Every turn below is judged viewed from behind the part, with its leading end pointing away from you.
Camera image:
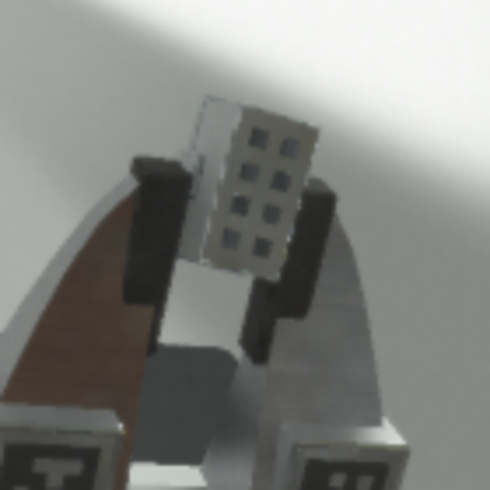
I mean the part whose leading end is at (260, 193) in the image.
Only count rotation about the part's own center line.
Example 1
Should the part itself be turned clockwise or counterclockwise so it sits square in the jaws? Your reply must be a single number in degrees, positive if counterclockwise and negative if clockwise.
-9
